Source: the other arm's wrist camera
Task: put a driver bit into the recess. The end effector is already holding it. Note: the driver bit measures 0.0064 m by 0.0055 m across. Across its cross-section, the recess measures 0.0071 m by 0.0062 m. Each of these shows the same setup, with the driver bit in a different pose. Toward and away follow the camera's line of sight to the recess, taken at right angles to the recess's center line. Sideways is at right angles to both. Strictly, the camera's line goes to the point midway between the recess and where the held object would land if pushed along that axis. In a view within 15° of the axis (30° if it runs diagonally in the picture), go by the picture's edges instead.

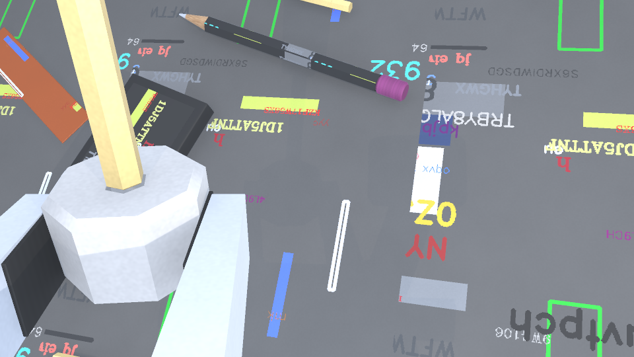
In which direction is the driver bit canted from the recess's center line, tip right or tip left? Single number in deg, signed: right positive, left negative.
0.0
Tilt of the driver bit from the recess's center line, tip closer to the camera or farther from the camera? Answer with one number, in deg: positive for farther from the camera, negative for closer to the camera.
0.0
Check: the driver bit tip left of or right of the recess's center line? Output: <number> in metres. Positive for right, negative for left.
0.0000
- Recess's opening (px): x=125, y=182
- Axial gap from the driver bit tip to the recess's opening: 0.0002 m

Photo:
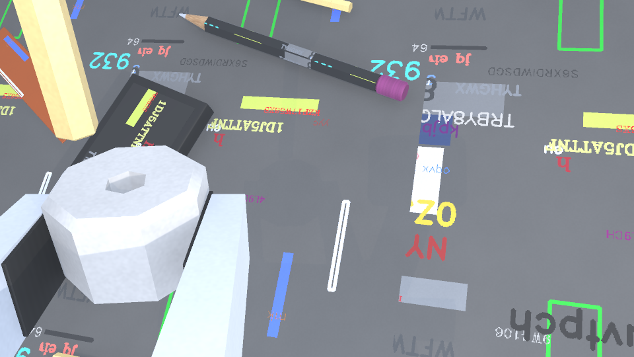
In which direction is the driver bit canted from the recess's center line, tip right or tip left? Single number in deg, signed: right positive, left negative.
0.4
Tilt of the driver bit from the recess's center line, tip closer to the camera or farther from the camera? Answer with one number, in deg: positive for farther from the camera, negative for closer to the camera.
0.3
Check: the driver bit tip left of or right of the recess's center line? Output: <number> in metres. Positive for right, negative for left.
-0.0049
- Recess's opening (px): x=125, y=182
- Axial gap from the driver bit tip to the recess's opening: 0.0112 m

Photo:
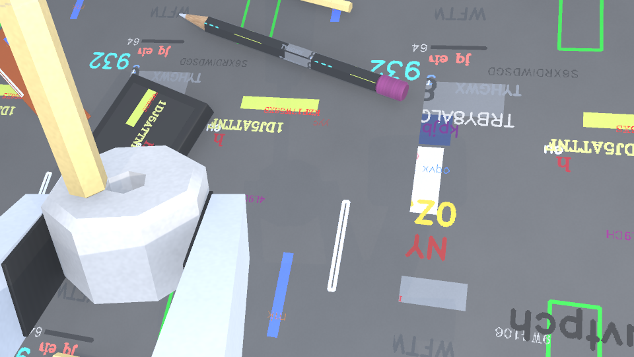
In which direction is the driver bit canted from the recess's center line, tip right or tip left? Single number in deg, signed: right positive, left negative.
3.4
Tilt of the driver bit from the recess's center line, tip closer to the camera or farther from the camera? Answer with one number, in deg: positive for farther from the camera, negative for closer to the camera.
3.2
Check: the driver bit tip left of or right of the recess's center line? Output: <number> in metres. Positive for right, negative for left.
-0.0056
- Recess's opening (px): x=125, y=182
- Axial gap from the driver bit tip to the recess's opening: 0.0003 m

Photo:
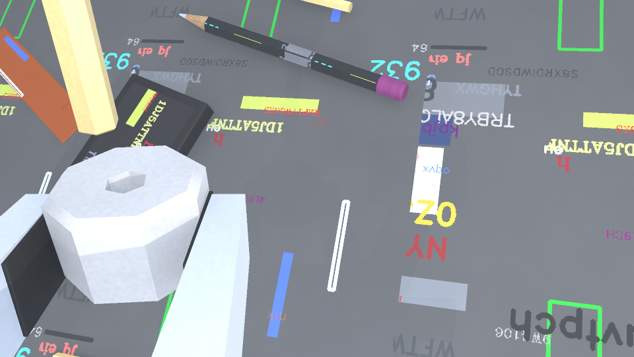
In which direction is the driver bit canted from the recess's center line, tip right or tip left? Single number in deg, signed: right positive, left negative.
0.0
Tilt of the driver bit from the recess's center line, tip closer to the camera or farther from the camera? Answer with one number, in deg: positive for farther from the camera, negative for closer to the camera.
0.0
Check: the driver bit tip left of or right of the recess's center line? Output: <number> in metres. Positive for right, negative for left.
-0.0019
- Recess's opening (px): x=125, y=182
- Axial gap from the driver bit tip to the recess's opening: 0.0098 m

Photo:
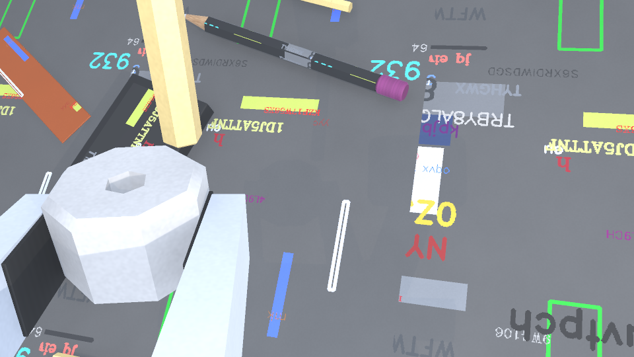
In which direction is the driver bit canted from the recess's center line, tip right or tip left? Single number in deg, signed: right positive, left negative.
-0.3
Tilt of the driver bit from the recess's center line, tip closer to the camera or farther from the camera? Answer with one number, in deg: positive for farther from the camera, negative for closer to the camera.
0.3
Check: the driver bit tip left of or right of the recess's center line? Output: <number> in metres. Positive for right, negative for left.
0.0102
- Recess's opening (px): x=125, y=182
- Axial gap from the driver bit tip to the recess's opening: 0.0062 m

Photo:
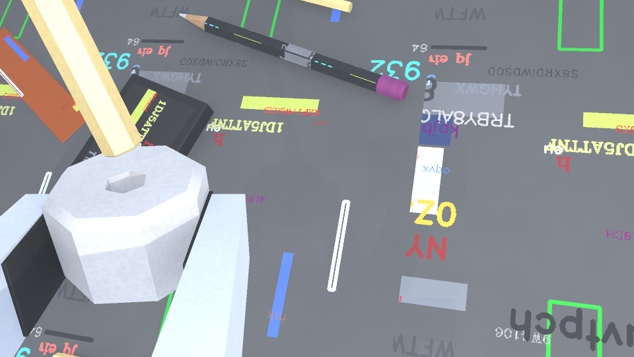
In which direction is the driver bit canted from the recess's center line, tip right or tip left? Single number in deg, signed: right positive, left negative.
12.6
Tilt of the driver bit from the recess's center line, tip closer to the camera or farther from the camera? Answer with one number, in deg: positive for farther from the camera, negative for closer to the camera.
-12.4
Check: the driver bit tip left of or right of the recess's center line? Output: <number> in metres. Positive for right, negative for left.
0.0009
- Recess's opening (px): x=125, y=182
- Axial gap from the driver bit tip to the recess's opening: 0.0063 m
